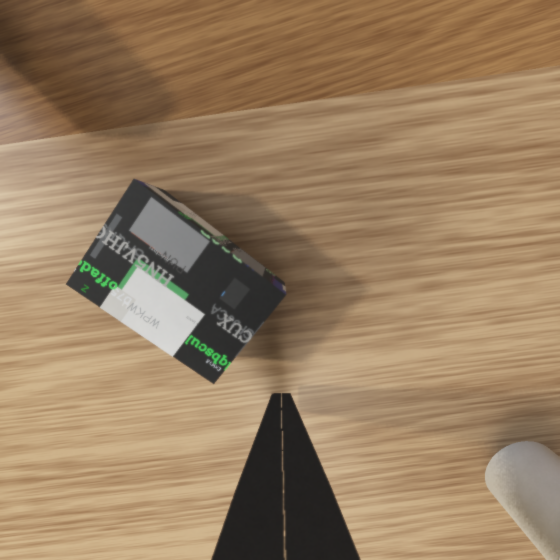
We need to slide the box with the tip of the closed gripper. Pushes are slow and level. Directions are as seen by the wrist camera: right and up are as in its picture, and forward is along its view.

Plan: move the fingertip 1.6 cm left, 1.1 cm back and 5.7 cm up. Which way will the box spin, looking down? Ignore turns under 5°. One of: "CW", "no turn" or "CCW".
CCW

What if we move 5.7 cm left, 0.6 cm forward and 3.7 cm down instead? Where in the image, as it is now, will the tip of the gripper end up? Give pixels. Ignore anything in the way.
[166, 473]

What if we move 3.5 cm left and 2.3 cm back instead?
[190, 434]

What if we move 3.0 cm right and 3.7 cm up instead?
[344, 327]
